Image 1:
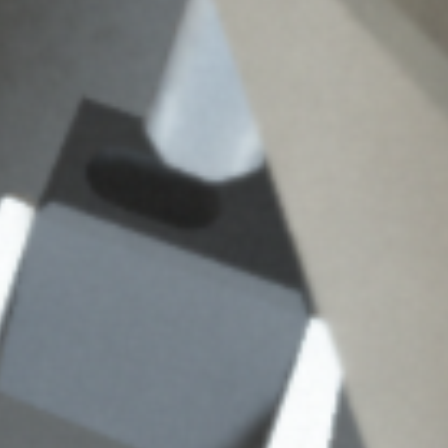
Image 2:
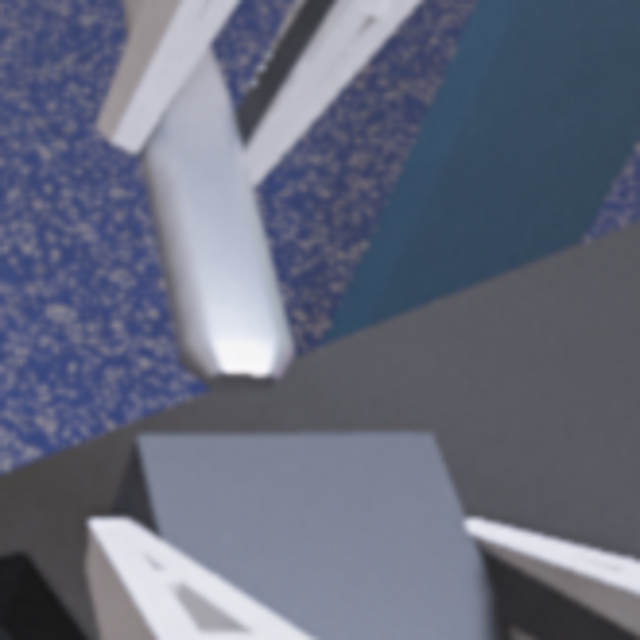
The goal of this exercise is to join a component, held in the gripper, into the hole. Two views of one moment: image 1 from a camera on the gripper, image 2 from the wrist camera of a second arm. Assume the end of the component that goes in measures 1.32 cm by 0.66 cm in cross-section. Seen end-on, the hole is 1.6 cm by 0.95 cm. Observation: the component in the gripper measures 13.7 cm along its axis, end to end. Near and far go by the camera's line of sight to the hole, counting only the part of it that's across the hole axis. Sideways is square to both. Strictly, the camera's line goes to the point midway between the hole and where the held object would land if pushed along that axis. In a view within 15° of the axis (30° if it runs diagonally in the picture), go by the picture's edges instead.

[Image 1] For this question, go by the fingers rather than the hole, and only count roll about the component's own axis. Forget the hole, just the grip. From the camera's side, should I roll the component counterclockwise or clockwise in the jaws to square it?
counterclockwise

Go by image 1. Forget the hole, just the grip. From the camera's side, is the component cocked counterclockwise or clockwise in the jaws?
clockwise

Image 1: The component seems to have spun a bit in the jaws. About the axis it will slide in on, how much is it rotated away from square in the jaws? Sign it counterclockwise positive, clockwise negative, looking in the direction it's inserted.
-25°

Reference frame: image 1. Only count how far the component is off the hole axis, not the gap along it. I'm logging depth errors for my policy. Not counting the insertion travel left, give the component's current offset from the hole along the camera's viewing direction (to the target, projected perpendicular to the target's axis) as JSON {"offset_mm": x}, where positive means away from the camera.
{"offset_mm": -4}

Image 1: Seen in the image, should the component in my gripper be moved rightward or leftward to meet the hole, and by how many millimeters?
Leftward, 4 mm

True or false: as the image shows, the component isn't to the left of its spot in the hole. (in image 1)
True

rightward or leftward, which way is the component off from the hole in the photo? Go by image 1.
rightward
